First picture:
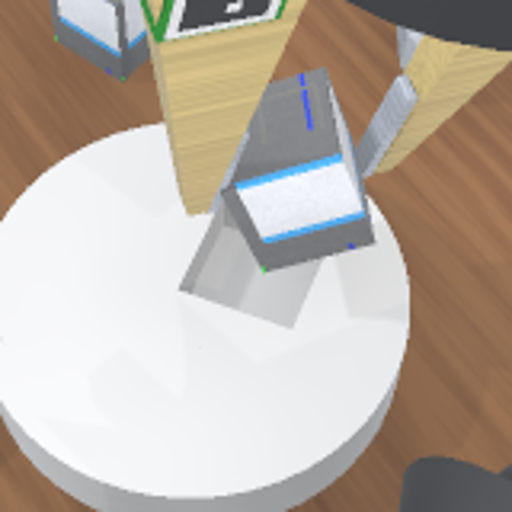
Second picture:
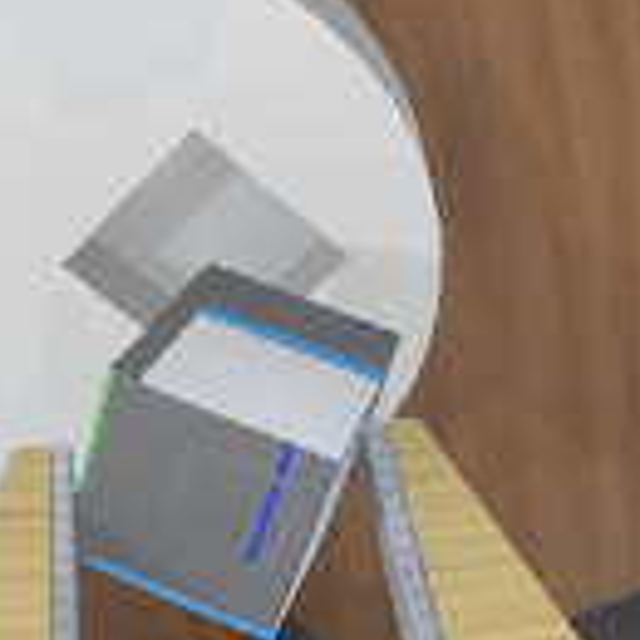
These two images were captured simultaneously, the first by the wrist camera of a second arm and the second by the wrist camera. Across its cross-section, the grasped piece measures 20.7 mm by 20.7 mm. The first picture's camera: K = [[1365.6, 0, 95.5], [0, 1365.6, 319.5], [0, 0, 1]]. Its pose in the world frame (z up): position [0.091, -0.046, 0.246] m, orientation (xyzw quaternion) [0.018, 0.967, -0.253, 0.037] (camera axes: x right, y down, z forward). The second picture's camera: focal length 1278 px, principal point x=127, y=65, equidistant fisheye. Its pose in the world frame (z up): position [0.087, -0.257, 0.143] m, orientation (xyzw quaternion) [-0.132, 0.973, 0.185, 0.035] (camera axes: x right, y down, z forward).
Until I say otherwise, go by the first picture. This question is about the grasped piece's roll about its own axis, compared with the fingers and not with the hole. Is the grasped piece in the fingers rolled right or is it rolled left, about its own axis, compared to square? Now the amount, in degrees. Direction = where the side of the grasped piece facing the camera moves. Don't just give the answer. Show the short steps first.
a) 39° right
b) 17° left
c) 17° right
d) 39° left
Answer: Across its leading end, its midline runs from x=257, y=228 to x=367, y=198
Square in the fingers, that would run from x=261, y=240 to x=362, y=185
So it's rolled about 17° left
Final answer: b

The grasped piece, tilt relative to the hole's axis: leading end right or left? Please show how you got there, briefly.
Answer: Leading end at x=311, y=213
20 mm back along its center line: x=282, y=149
If it were straight, that would be at x=318, y=148
The difference has a component of 35.2 px left
At about 5.91 px/mm, that's 35.2 / 5.91 = 6.0 mm
Its rear end leans asin(6.0 / 20) = 17° that way, so its leading end points right
Final answer: Right

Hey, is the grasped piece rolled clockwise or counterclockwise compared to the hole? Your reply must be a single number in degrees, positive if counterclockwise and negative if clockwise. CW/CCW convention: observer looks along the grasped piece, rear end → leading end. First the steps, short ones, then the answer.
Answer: Across its leading end, its midline runs from x=257, y=228 to x=367, y=198
Matched to the hole, that would run from x=260, y=205 to x=364, y=221
So it's rolled about 28° counterclockwise
Final answer: 28

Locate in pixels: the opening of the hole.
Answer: x=256, y=261

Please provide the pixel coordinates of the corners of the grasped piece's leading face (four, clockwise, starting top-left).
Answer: x=250, y=184, x=358, y=153, x=376, y=244, x=263, y=274

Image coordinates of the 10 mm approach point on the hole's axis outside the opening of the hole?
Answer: x=257, y=233

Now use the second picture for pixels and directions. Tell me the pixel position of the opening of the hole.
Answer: x=204, y=261

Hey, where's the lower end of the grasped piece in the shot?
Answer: x=278, y=382

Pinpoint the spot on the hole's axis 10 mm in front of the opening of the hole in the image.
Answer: x=198, y=307

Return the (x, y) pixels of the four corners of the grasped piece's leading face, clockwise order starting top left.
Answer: x=210, y=260, x=403, y=333, x=342, y=497, x=164, y=425

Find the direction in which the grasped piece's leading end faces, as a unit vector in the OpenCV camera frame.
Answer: [0.39, -0.22, 0.90]

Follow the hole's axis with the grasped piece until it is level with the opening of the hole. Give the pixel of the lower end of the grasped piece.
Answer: x=280, y=293

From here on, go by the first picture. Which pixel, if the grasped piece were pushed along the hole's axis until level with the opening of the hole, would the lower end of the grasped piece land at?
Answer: x=306, y=264

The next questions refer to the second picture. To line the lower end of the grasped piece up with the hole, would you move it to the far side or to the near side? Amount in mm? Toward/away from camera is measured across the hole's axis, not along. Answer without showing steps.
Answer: Near side, 3.6 mm

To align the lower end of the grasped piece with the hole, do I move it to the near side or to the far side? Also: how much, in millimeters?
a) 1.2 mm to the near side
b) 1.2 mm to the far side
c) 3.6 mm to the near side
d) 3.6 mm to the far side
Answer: c
